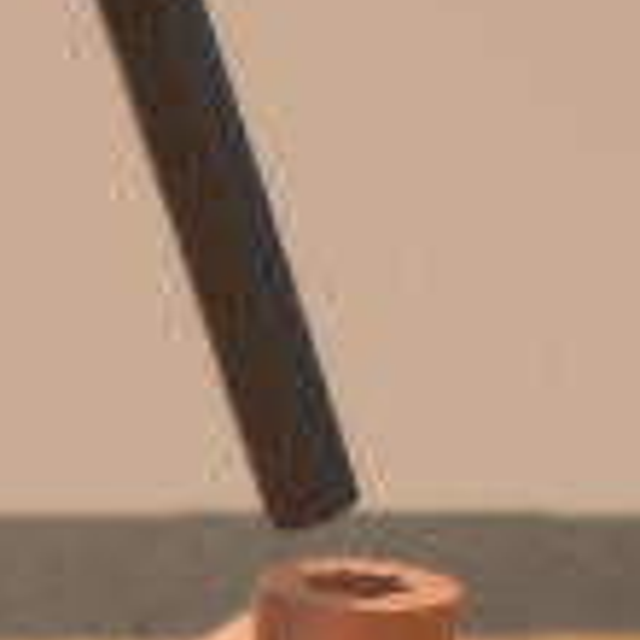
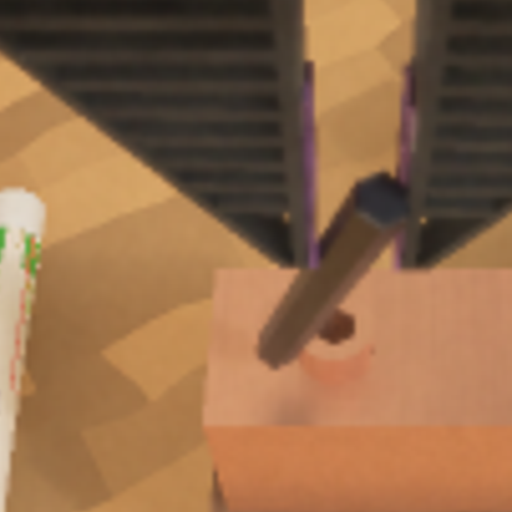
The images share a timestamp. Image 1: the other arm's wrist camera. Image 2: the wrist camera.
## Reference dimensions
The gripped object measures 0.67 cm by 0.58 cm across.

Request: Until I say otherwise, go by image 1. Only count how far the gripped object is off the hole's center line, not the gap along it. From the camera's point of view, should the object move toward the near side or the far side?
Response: Toward the near side.
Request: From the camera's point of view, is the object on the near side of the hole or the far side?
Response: The far side.
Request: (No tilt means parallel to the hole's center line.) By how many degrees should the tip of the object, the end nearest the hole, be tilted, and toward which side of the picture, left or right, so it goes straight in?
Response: 19° to the left
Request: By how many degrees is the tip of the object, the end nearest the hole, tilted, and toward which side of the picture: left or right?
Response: 19° to the right
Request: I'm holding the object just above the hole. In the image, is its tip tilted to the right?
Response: Yes
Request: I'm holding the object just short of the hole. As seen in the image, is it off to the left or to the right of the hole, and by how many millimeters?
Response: To the left, 2.9 mm
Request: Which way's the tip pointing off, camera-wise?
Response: Away from the camera.
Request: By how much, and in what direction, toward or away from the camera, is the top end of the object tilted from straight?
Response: 10° toward the camera
